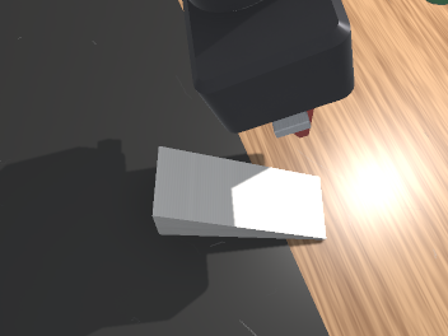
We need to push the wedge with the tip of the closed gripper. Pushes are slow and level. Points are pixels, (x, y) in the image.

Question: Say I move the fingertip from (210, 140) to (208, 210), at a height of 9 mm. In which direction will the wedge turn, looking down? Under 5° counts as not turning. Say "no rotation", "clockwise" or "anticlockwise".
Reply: anticlockwise
